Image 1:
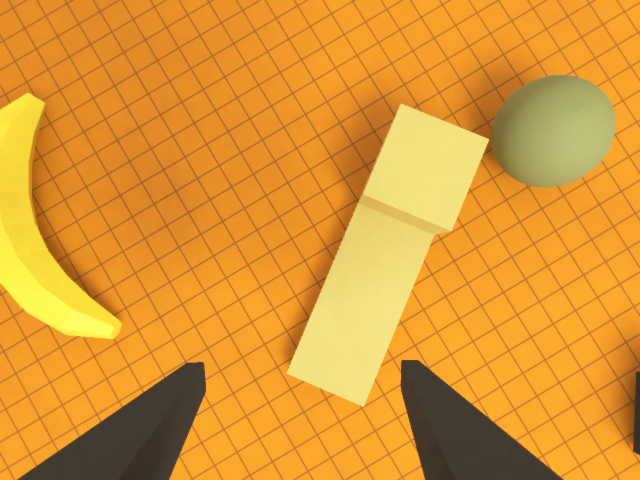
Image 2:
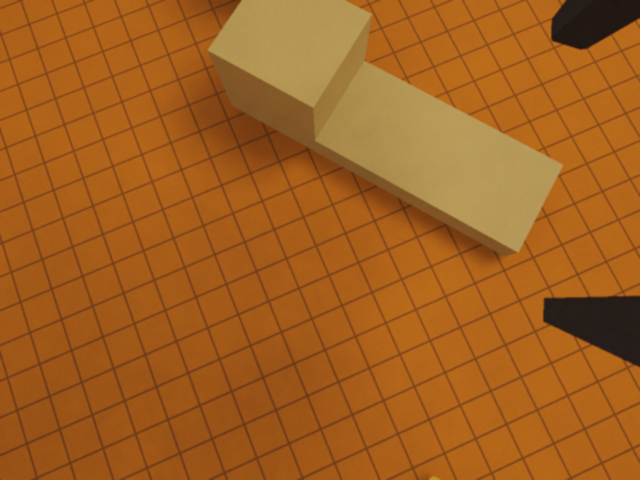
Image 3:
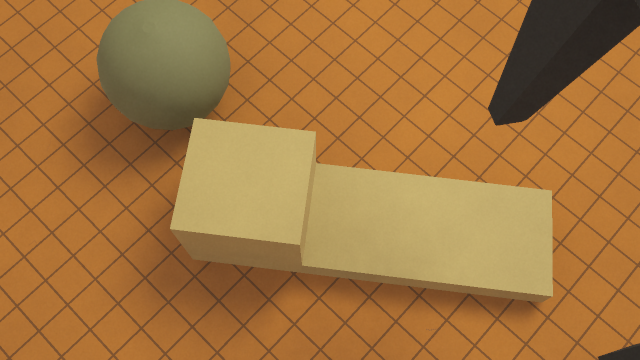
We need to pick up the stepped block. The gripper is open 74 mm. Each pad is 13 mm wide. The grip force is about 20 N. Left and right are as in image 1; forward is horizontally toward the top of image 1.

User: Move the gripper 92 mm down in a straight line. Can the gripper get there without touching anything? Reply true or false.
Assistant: false
